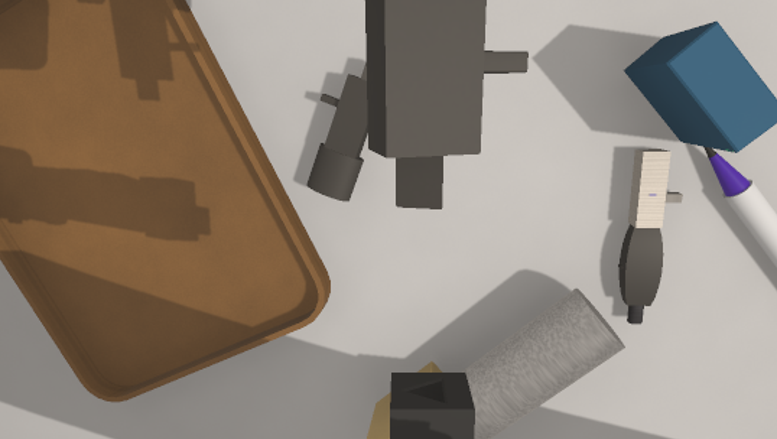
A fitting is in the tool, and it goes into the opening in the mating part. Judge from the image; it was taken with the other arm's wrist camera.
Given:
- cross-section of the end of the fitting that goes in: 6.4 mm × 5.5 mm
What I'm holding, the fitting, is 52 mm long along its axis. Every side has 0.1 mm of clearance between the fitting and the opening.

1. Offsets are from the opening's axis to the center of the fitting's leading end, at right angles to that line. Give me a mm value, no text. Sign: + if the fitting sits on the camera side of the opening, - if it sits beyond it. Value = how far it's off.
2.5
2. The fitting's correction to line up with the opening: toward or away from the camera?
Away
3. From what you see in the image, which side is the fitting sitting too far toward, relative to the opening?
The left
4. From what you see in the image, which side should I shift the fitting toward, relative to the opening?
The right
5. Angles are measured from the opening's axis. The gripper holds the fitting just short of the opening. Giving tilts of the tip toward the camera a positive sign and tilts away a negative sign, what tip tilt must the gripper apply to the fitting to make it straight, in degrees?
+4°
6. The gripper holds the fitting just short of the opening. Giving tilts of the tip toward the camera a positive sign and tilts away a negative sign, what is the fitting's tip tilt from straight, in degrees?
-4°
